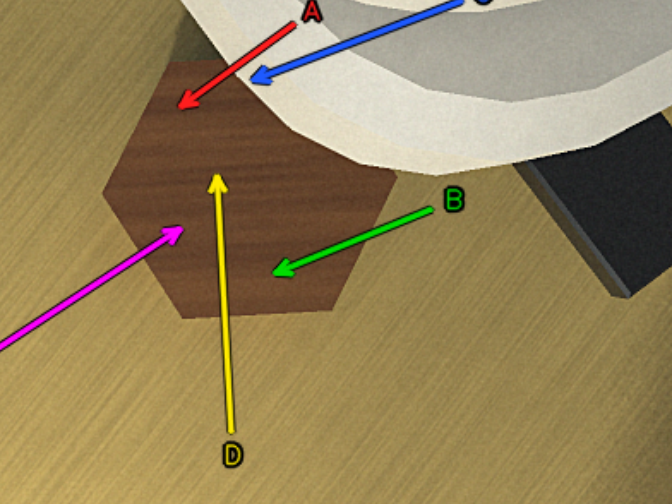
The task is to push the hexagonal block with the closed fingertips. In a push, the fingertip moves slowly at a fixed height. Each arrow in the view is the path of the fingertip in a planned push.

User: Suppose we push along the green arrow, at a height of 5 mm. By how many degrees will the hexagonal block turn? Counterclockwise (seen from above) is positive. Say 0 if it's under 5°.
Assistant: -27
